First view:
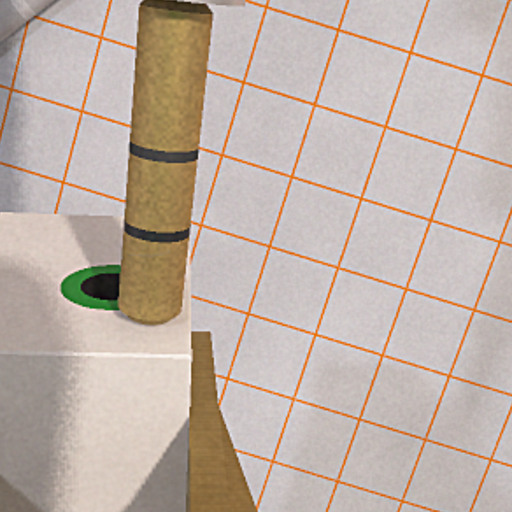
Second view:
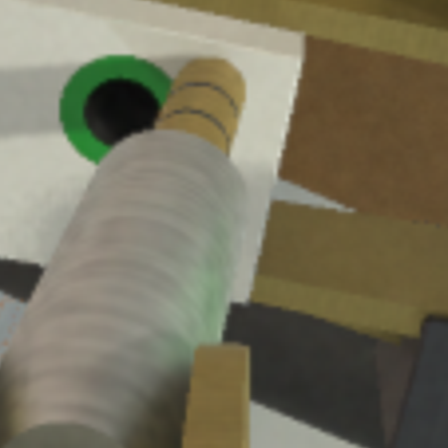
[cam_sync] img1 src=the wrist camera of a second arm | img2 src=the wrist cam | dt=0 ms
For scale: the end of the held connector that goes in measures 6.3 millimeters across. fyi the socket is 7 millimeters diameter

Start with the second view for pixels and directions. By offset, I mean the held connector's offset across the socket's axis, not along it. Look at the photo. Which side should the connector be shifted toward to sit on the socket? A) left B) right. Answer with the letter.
A
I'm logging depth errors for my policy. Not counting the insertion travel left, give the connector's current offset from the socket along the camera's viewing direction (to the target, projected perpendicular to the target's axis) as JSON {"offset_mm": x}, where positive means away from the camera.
{"offset_mm": -5}
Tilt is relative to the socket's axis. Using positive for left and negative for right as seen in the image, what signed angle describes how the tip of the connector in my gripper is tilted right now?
-3°
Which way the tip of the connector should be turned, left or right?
It should be turned to the left.
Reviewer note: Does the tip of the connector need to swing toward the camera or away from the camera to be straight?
The tip needs to swing 4° toward the camera.
